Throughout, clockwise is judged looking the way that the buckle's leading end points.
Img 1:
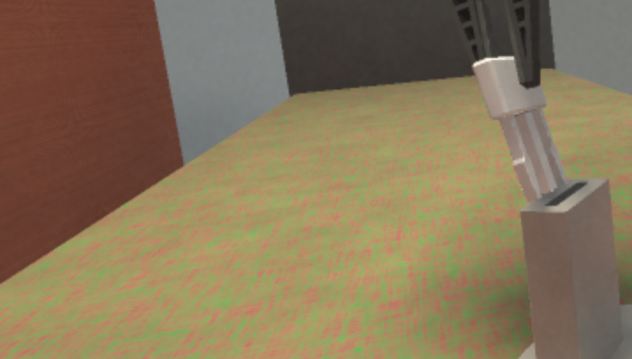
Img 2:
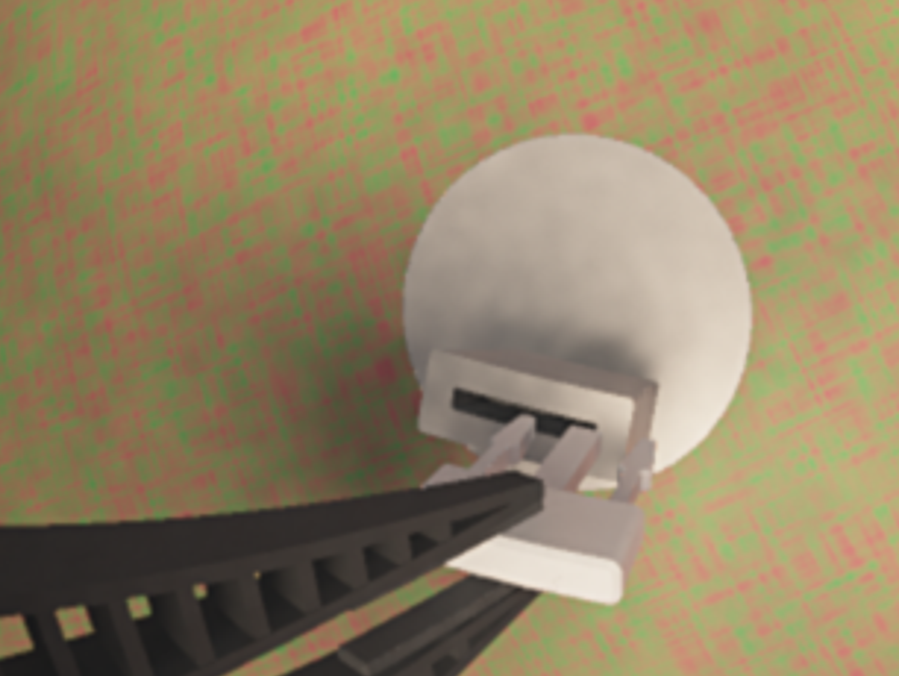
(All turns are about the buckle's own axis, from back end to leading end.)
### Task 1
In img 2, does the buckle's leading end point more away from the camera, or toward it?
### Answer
away
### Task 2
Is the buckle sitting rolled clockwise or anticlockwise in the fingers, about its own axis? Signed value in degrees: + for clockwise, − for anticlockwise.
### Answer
4
